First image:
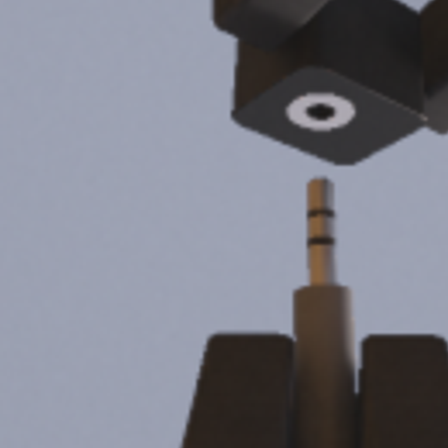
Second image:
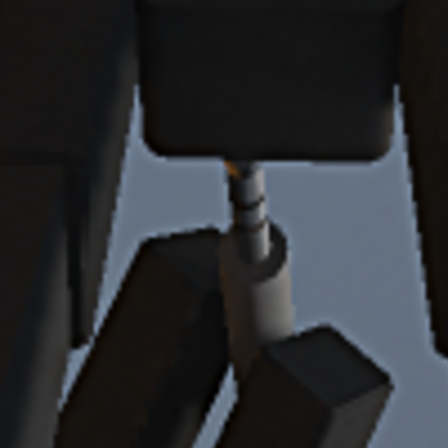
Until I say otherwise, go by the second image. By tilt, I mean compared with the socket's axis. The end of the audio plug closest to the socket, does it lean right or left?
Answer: It leans left.
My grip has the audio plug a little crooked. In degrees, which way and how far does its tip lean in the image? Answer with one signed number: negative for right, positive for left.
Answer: 4°
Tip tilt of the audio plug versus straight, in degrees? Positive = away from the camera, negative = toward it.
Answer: -2°
